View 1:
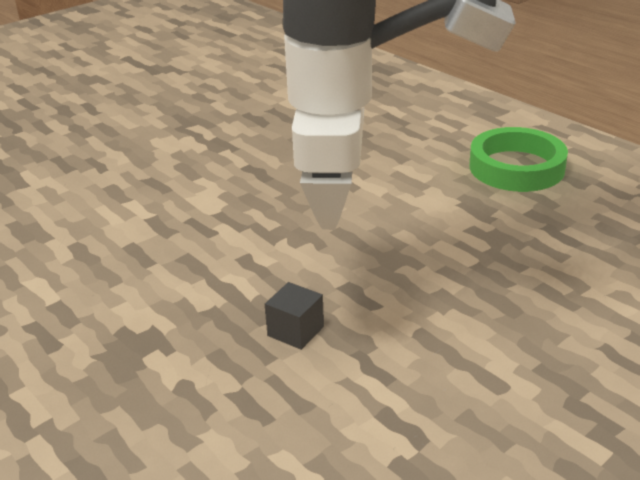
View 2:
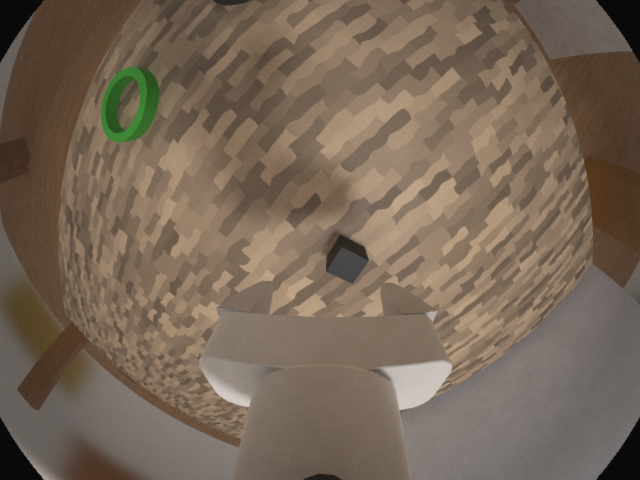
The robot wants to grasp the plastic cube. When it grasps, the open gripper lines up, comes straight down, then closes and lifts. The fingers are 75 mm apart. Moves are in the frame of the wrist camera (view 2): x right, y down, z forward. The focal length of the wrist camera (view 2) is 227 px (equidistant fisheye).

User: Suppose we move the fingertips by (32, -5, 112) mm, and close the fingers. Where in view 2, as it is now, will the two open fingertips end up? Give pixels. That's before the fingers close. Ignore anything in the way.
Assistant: (319, 263) and (382, 263)

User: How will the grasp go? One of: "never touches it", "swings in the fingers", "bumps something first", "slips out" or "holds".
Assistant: holds

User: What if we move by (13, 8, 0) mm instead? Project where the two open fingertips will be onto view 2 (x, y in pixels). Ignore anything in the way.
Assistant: (290, 297) and (397, 297)

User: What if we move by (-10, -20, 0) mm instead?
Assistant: (258, 257) and (367, 258)
